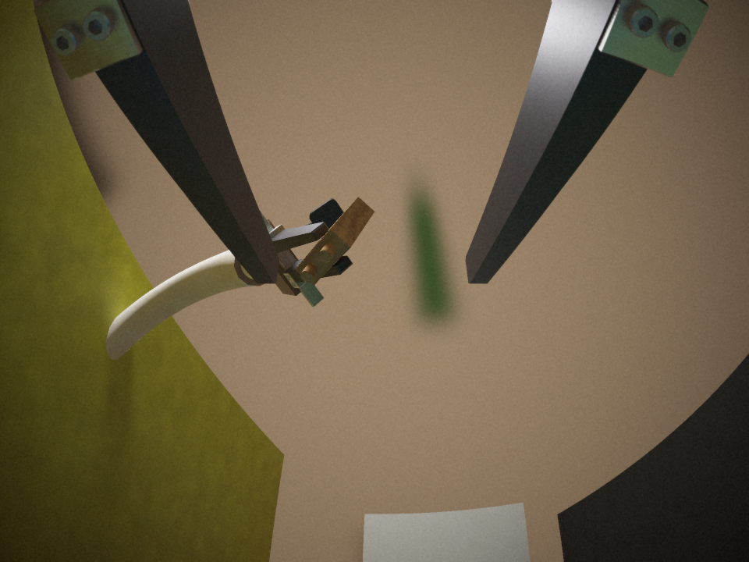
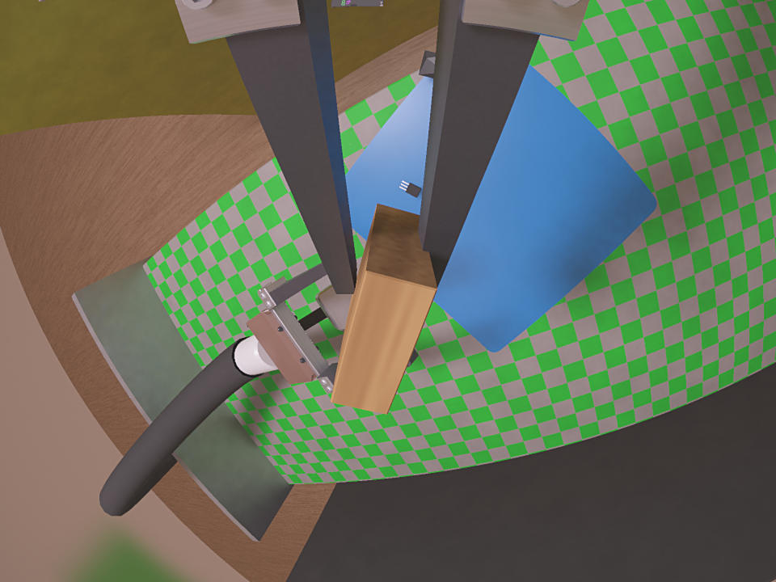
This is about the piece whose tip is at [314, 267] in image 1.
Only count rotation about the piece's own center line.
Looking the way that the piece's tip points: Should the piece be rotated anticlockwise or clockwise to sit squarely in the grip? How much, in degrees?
16 degrees anticlockwise
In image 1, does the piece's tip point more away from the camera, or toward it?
toward
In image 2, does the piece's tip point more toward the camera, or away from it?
away
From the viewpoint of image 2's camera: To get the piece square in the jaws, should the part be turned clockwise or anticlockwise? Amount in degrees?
16 degrees anticlockwise
